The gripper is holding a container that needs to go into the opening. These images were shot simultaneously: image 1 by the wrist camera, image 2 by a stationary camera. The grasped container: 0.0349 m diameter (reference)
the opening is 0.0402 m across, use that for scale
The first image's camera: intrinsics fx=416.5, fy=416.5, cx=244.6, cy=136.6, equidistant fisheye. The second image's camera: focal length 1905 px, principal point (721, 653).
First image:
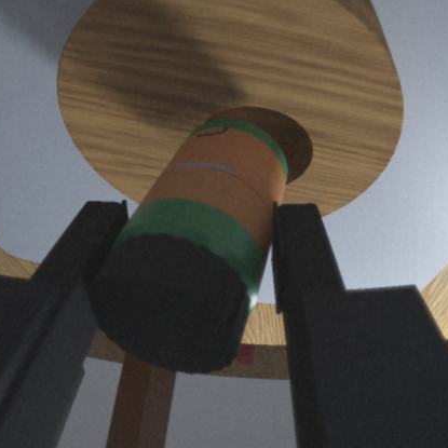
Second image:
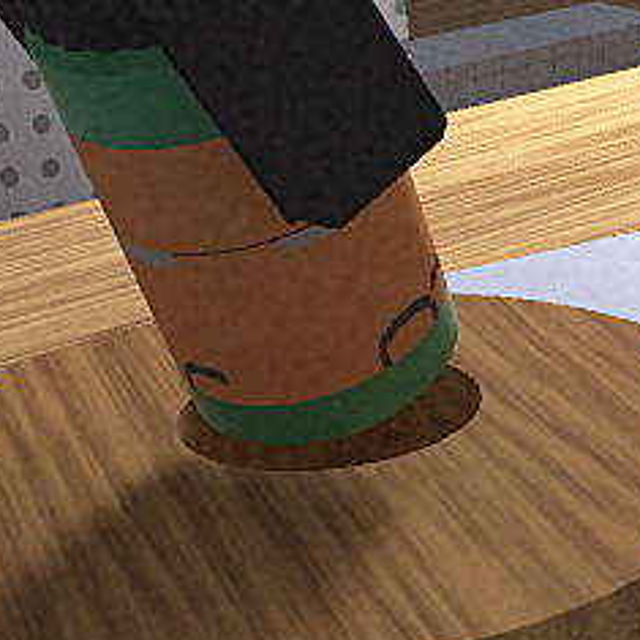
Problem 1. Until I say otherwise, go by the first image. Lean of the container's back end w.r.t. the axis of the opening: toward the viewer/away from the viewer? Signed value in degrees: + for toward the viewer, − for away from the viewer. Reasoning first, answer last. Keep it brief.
If it were straight, the container would be seen about 49° from end-on
It's seen about 34° from end-on
Its back end leans 49 - 34 = 15° toward the viewer, so its leading end points away from the viewer
Answer: 15
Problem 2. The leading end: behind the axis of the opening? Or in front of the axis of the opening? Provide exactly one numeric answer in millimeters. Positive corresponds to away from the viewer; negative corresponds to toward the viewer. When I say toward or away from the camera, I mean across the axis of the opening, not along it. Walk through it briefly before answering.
The first image: leading end at (234, 165), opening at (253, 152)
The second image: leading end at (330, 366), opening at (330, 407)
Let g be the gap along the axis, d the offset away from the first image's camera, and s the offset to the right in the first image
s ≈ -5.7 mm
In the first image it looks 4.7 mm out along the axis: 0.73 g + 0.69 d + 0.02 s = 4.7
In the second image it looks 0.7 mm across the axis (right is positive): 0.94 d - 0.34 s = 0.7
Solving: g = 7.8 mm, d = -1.3 mm
Answer: -1.3
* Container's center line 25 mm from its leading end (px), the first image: (212, 212)
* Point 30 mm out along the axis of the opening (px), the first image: (245, 226)
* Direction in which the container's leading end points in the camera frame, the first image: [0.21, -0.46, 0.86]
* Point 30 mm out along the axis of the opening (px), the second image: (298, 184)
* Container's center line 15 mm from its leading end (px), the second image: (292, 270)
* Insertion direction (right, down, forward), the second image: [0.03, 0.86, 0.50]
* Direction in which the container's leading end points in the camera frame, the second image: [0.17, 0.68, 0.71]
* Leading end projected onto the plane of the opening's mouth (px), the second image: (338, 423)
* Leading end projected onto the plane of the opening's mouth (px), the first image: (236, 147)
